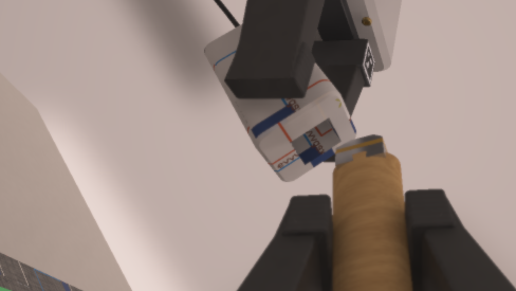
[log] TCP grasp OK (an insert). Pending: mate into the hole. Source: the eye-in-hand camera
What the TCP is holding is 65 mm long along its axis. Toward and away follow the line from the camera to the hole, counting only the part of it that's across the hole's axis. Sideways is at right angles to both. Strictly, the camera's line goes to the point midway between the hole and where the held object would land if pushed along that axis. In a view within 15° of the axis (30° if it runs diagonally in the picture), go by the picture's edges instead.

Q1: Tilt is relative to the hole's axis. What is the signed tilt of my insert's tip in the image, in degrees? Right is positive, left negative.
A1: 21°
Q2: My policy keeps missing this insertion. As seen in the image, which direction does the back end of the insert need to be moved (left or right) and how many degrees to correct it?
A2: Right, 21 degrees
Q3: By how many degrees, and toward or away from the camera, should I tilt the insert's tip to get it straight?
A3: 24 degrees, toward the camera.
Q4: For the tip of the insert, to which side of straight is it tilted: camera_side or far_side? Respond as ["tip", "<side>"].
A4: ["tip", "far_side"]
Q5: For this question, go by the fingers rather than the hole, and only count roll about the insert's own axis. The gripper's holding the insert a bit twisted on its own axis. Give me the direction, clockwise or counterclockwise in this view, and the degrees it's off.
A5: Counterclockwise, 15°
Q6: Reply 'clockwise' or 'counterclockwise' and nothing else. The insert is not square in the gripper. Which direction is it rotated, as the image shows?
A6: counterclockwise
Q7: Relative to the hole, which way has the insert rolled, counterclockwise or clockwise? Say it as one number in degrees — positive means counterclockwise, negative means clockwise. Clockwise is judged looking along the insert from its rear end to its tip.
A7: -2
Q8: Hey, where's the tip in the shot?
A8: (365, 146)
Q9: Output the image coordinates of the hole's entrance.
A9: (316, 142)
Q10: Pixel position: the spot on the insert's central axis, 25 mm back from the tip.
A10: (367, 196)
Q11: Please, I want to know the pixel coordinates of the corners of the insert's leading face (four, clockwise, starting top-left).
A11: (350, 140), (373, 134), (379, 151), (357, 157)
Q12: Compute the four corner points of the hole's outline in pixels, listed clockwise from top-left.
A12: (289, 142), (329, 117), (341, 141), (304, 165)
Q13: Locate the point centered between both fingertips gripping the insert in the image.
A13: (369, 231)
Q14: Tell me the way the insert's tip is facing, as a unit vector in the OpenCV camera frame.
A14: [-0.03, -0.52, 0.85]
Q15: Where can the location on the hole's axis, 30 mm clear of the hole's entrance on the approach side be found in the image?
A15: (357, 203)
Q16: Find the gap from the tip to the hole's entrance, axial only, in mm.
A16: 13.4
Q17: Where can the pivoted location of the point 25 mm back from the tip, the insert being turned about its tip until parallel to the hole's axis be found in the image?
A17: (405, 198)
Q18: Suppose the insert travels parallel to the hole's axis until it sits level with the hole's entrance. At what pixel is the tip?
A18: (346, 121)
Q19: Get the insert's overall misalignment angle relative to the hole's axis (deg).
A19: 31
